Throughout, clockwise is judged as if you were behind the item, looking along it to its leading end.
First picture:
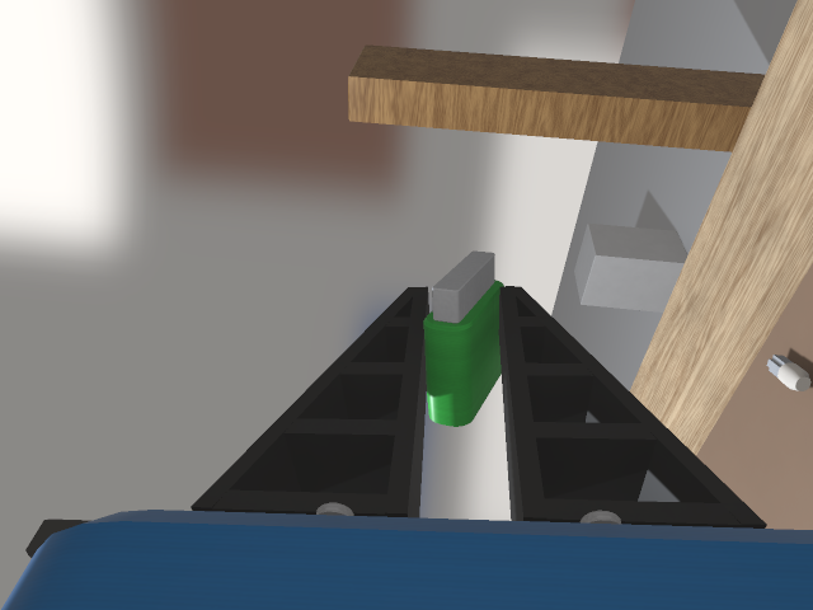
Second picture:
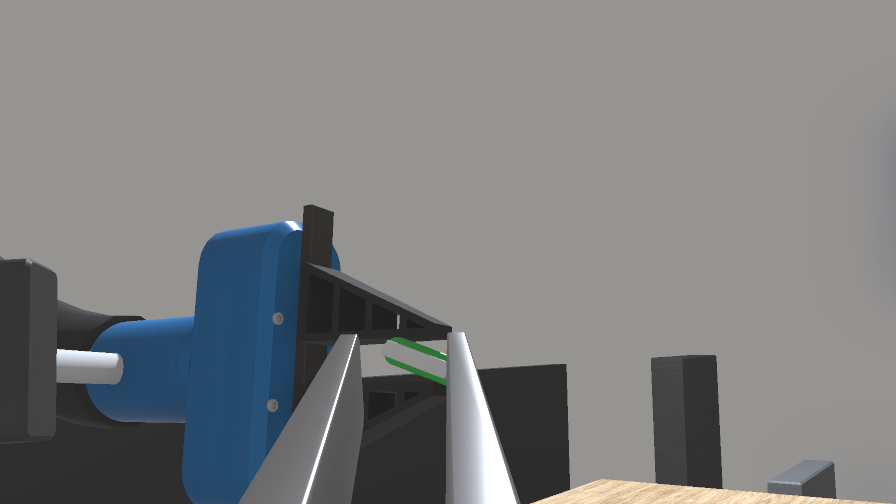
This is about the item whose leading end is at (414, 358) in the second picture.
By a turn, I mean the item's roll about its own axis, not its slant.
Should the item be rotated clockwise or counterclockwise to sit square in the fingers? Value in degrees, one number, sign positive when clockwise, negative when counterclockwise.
20
